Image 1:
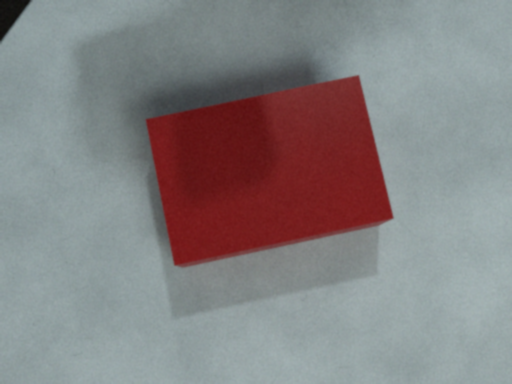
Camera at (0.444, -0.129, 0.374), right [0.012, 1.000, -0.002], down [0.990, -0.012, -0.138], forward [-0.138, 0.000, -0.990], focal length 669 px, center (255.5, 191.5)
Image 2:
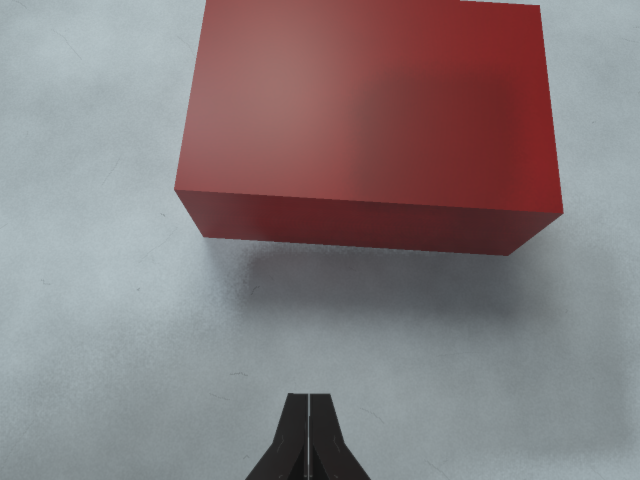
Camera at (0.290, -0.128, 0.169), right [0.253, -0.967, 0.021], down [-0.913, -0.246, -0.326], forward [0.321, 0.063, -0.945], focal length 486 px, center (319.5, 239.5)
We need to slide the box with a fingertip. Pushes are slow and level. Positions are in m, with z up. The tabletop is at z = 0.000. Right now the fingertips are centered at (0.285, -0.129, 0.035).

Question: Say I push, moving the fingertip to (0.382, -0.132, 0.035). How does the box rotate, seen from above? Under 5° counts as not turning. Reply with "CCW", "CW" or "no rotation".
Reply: CCW

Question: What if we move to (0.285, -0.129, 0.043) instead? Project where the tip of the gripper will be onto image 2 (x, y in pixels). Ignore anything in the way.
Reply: (308, 431)
